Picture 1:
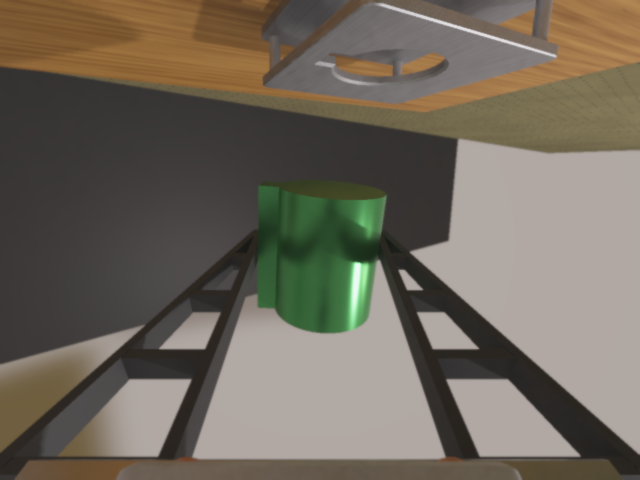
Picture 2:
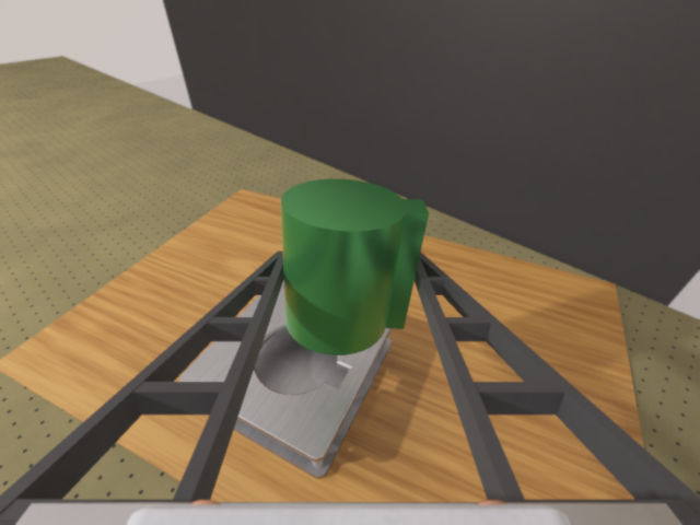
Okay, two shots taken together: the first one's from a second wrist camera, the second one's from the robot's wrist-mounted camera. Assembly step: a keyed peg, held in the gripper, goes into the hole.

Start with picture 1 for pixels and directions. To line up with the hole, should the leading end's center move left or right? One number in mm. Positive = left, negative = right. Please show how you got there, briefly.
Leading end at [332, 188], hole at [388, 70]
Gap along the axis ≈ 45.6 mm
Pushed straight in, it lands at [334, 58]
Its miss has a component of 54.2 px left
Scale that way ≈ 2.69 px/mm
Offset = 54.2 / 2.69 = 20.1 mm
=> -20.1
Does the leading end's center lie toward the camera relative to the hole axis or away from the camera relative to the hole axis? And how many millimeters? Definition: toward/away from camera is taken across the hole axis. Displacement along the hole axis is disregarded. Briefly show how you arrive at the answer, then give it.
Picture 1: leading end at [332, 188], hole at [388, 70]
Picture 2: leading end at [336, 316], hole at [296, 355]
Let g be the gap along the axis, d the offset away from picture 1's camera, and s the offset to the right in picture 1
s ≈ -20.2 mm
In picture 1 it looks 39.3 mm out along the axis: 0.96 g + 0.27 d + 0.02 s = 39.3
In picture 2 it looks 12.1 mm out along the axis: 0.58 g + 0.81 d + 0.09 s = 12.1
Solving: g = 45.7 mm, d = -15.6 mm
=> 15.6 mm toward
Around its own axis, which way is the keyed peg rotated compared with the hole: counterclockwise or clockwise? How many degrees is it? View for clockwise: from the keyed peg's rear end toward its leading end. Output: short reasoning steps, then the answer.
Across its leading end, its midline runs from [269, 184] to [394, 193]
Matched to the hole, that would run from [272, 189] to [382, 188]
So it's rolled about 27° counterclockwise
=> 27° counterclockwise
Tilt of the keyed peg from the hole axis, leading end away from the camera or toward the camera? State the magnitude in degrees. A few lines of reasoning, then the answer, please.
Leading end at [332, 188]
50 mm back along its center line: [322, 303]
If it were straight, that would be at [330, 309]
The difference has a component of 5.4 px away from the camera
At about 0.97 px/mm, that's 5.4 / 0.97 = 5.6 mm
Its rear end leans asin(5.6 / 50) = 6° that way, so its leading end points toward the camera
=> 6° toward
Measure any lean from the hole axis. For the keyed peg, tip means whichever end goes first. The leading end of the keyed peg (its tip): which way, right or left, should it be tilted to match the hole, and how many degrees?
Left, 5°
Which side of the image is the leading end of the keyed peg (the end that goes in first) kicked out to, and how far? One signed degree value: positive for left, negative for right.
-5°
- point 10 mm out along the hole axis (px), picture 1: [386, 97]
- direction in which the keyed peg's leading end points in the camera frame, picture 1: [0.07, -0.94, -0.32]
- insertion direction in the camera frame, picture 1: [0.01, -0.98, -0.21]
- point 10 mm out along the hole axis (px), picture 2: [294, 343]
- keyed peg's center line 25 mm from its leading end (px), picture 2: [339, 266]
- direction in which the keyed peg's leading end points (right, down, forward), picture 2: [-0.07, 0.83, 0.55]
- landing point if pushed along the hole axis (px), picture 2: [337, 377]
